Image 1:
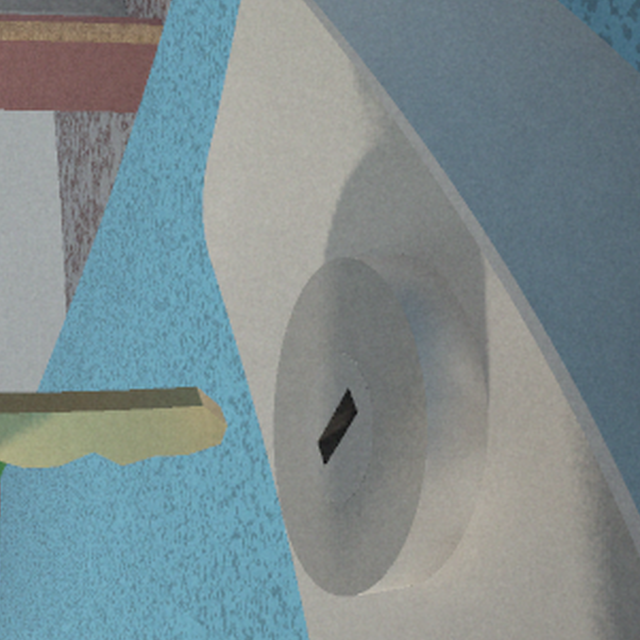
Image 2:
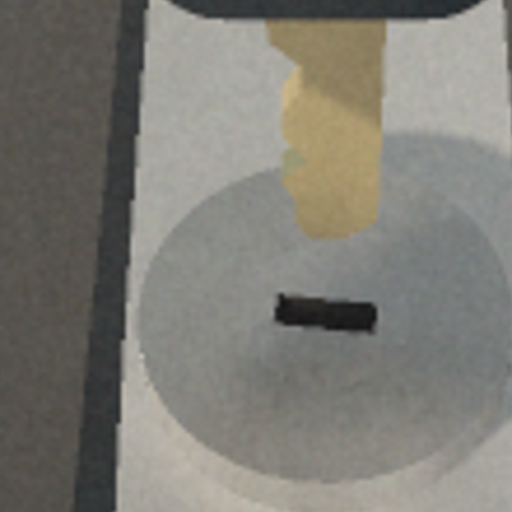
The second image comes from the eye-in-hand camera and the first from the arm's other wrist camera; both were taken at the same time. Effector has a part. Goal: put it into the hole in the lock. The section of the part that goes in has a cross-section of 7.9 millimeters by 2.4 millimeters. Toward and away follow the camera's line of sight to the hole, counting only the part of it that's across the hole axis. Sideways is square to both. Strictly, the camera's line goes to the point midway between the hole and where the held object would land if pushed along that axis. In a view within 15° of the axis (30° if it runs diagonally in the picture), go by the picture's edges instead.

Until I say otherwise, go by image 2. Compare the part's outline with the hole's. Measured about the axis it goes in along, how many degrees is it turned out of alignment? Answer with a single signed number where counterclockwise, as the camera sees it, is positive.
+7 degrees
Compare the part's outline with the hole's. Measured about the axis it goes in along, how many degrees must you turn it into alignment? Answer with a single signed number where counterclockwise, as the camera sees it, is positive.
-7 degrees
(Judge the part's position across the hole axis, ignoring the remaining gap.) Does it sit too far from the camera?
Yes.
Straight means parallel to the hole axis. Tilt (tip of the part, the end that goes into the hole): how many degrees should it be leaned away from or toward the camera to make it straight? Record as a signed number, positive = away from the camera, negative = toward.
-2°
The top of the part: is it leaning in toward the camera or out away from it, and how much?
In toward the camera, 2 degrees
